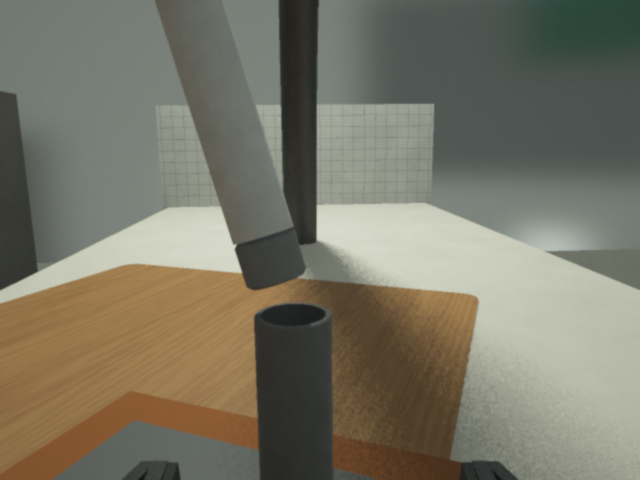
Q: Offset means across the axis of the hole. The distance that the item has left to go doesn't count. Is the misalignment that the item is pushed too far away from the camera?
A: Yes
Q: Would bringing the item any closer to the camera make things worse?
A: No
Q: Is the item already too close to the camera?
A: No
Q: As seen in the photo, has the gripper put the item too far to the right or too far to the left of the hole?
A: It has put it too far to the left.
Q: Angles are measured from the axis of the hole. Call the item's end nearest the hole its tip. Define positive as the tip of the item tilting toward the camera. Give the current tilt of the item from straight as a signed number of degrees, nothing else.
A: 8
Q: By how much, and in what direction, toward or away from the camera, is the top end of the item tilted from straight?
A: 8° away from the camera
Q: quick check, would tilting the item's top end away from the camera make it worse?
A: yes
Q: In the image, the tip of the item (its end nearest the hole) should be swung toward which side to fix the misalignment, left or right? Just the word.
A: left
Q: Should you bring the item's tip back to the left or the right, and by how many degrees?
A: The left, 16°
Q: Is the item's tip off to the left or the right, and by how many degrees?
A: The right, 16°
